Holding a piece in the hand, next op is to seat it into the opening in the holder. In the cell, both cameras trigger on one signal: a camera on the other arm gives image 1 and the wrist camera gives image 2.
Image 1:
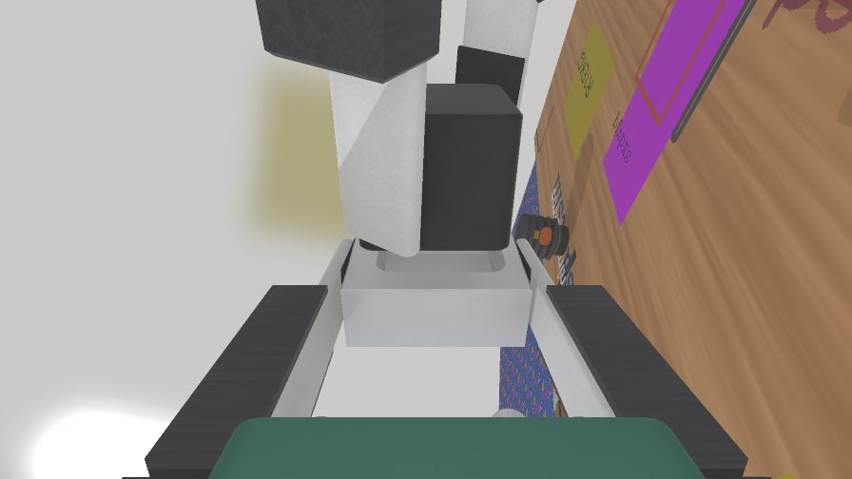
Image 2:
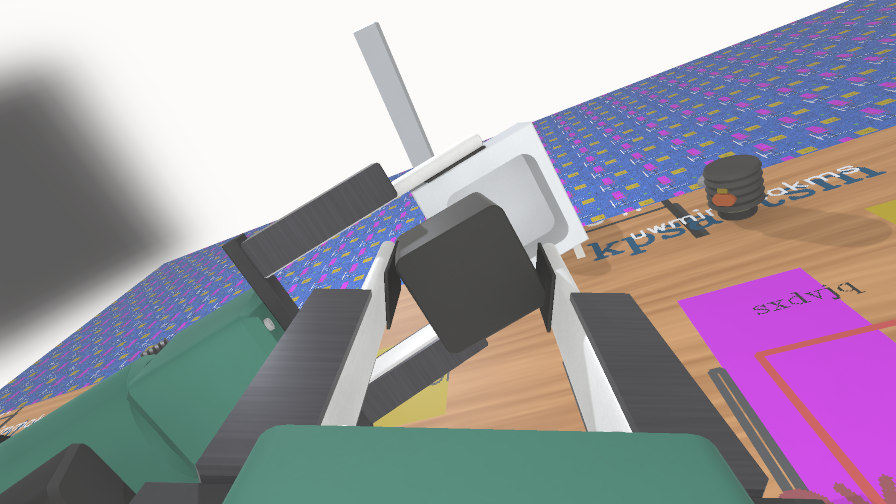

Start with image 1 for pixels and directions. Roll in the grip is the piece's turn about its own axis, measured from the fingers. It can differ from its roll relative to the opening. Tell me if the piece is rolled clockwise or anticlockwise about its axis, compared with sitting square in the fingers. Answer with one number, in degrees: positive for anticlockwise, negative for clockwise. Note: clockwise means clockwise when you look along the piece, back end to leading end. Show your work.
Across its leading end, its midline runs from [369, 218] to [497, 218]
Square in the fingers, that would run from [380, 204] to [493, 233]
So it's rolled about 30° anticlockwise
Answer: +30
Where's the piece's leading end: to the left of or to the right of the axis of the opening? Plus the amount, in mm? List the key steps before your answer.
Leading end at [433, 218], opening at [439, 239]
Gap along the axis ≈ 21.8 mm
Pushed straight in, it lands at [432, 280]
Its miss has a component of 6.0 px to the left
Scale that way ≈ 2.96 px/mm
Offset = 6.0 / 2.96 = 2.0 mm
Answer: left, 2.0 mm
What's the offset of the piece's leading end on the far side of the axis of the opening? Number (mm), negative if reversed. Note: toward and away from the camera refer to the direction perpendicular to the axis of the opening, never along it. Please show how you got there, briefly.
Image 1: leading end at [433, 218], opening at [439, 239]
Image 2: leading end at [460, 255], opening at [509, 217]
Let g be the gap along the axis, d the offset away from image 1's camera, and s the offset to the right in image 1
s ≈ -2.0 mm
In image 1 it looks 6.1 mm out along the axis: 0.87 g + 0.49 d = 6.1
In image 2 it looks 22.9 mm across the axis (down is positive): -0.91 d + 0.43 s = 22.9
Solving: g = 21.7 mm, d = -26.1 mm
Answer: -26.1
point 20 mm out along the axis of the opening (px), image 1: [440, 188]
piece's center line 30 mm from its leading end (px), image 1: [434, 112]
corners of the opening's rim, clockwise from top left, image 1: [385, 213], [490, 213], [508, 272], [374, 272]
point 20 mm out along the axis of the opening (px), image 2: [521, 226]
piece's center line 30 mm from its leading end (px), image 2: [472, 279]
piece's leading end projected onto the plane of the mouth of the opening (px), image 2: [453, 243]
